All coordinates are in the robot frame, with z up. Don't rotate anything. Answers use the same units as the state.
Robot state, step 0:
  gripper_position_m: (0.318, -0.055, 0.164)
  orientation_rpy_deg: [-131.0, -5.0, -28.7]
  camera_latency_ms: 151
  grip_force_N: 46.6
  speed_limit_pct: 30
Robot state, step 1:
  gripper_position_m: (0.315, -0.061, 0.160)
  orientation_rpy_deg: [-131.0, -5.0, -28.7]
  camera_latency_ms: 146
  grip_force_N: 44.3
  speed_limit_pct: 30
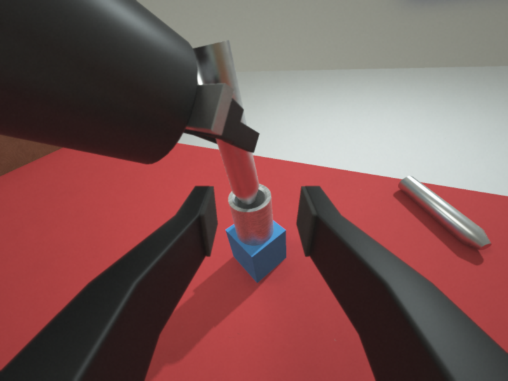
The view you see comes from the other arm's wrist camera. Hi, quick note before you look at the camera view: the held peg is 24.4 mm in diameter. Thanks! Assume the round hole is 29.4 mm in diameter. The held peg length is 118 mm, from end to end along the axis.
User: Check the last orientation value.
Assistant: [-131.0, -5.0, -28.7]

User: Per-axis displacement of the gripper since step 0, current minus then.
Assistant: (-0.003, -0.006, -0.004)
